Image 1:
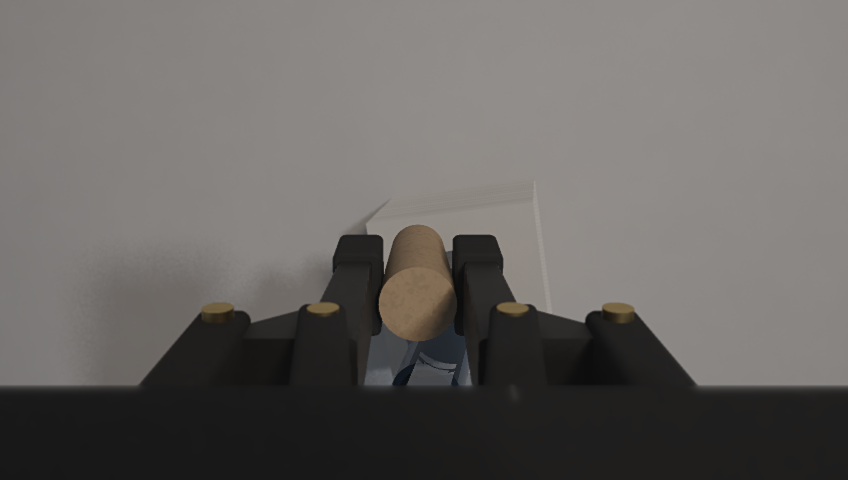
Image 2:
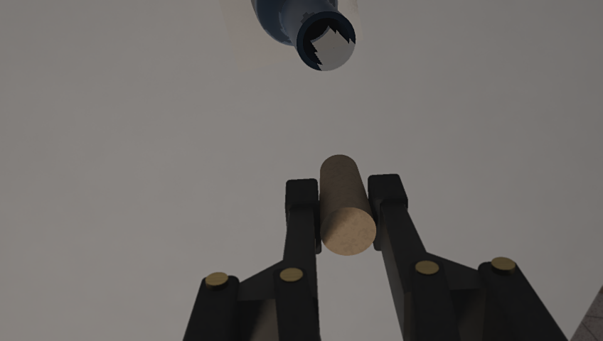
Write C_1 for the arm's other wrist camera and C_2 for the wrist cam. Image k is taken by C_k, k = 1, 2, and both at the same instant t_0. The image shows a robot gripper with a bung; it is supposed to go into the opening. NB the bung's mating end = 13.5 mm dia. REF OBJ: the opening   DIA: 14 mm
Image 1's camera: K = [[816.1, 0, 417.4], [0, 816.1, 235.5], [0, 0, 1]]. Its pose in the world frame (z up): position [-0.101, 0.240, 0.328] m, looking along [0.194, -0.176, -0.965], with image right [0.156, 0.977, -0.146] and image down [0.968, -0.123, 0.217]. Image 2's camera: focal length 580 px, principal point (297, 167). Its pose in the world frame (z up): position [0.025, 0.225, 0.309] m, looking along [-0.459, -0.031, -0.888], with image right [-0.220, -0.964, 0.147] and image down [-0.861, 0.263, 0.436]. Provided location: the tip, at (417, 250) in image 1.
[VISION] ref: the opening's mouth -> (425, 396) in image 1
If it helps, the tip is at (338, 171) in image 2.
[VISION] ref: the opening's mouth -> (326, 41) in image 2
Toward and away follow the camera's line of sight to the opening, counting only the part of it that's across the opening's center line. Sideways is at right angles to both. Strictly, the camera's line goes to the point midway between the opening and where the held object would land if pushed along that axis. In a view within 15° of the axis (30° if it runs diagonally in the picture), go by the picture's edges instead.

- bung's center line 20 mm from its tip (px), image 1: (417, 277)
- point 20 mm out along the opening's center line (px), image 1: (413, 433)
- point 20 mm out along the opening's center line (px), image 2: (340, 60)
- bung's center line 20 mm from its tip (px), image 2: (343, 201)
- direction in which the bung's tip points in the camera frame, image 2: [0.00, -0.41, 0.91]
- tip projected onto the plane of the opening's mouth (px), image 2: (333, 160)
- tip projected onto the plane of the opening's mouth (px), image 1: (423, 241)

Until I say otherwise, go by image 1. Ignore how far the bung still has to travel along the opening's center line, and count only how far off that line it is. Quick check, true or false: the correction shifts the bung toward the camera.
False

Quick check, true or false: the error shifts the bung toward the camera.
True

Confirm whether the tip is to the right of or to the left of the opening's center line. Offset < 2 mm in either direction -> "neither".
left

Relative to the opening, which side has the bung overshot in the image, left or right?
Left

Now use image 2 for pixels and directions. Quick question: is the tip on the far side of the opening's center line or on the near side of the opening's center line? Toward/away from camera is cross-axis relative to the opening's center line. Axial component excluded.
far side

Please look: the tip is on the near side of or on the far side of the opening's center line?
far side
